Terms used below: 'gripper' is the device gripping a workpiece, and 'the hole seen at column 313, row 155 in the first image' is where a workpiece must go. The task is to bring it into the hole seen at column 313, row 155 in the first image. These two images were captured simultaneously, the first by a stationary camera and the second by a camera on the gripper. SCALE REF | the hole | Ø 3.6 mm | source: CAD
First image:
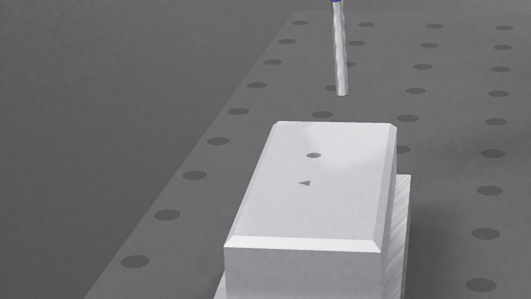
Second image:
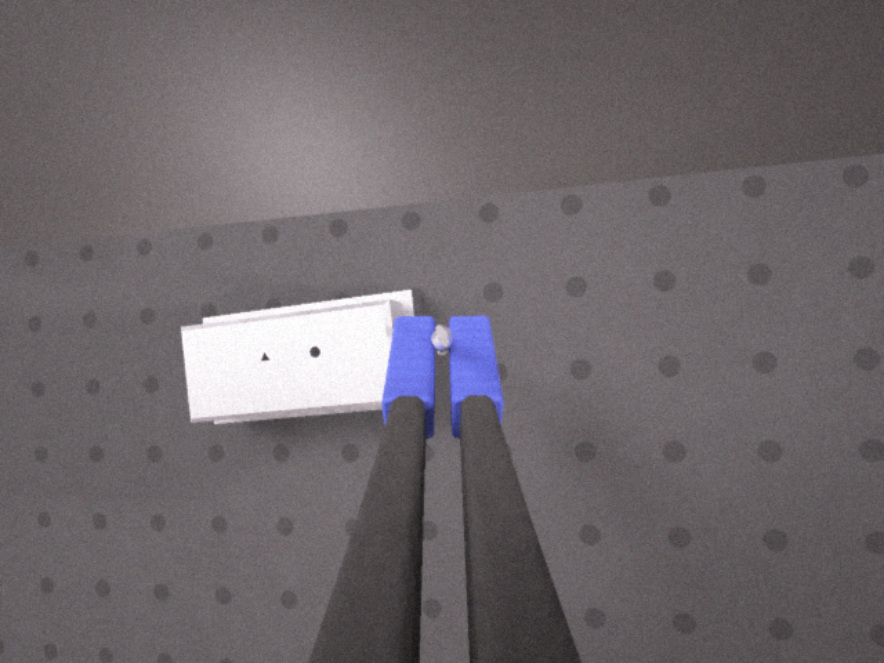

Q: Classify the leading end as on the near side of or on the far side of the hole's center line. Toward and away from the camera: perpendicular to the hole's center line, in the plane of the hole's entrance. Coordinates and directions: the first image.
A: Far side
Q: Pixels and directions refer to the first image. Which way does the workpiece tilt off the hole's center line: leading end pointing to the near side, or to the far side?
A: Near side
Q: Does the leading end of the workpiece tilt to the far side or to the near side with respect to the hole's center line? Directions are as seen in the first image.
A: Near side
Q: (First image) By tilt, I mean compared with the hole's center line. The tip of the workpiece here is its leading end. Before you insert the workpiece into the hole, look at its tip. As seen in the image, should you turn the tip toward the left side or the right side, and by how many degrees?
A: The left side, 3 degrees
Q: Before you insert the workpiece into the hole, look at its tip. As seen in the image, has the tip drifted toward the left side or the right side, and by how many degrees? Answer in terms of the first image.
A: The right side, 3 degrees
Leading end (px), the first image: (342, 95)
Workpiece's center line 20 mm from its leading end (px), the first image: (337, 21)
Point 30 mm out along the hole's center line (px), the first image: (311, 33)
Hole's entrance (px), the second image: (315, 352)
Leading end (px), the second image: (442, 349)
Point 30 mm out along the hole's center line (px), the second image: (254, 360)
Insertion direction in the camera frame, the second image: [0.16, 0.00, 0.99]
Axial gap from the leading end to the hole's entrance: 1.5 mm
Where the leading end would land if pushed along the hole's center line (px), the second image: (443, 349)
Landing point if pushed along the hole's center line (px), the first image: (342, 101)
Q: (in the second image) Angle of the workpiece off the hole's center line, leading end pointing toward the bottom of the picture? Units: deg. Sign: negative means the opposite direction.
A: 3
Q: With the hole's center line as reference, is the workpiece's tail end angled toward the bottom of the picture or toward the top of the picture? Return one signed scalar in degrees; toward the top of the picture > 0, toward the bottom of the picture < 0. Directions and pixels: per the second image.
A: 3
